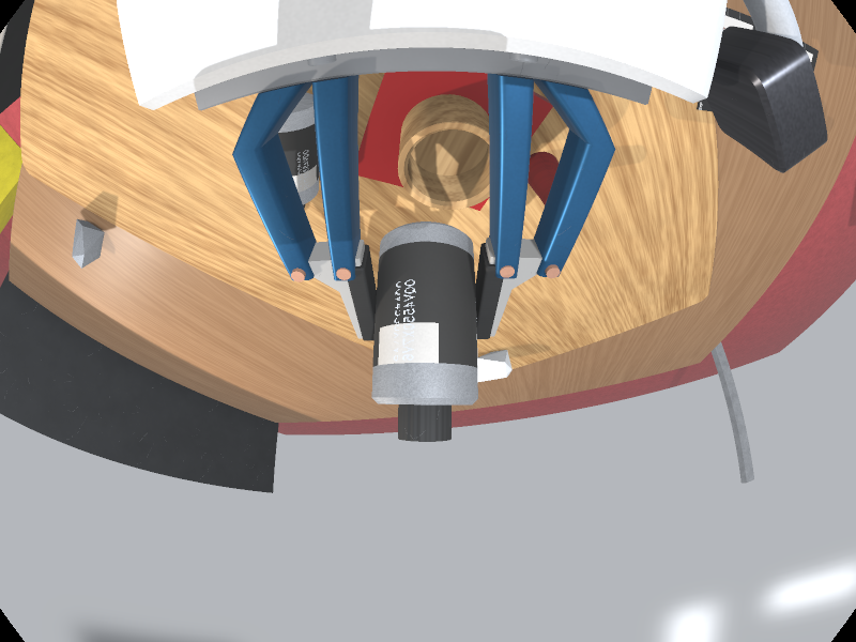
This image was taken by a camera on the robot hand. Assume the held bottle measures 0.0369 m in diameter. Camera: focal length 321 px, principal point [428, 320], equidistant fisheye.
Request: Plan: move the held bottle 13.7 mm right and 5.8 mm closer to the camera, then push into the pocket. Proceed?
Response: Not yet. Swing the held bottle's tail end 3° right and 15° closer to the camera, pivoting on its leading end. Then make that move, and guide it straight in.
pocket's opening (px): [452, 170]
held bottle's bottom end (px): [426, 243]
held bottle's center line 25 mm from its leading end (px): [426, 303]
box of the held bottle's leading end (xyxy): [385, 221, 467, 261]
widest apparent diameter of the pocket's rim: 89 px
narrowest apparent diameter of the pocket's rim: 72 px
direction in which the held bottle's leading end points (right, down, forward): [0.01, -0.97, 0.26]
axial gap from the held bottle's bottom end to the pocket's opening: 43.2 mm
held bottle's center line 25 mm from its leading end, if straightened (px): [428, 295]
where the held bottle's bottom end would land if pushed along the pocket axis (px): [425, 181]
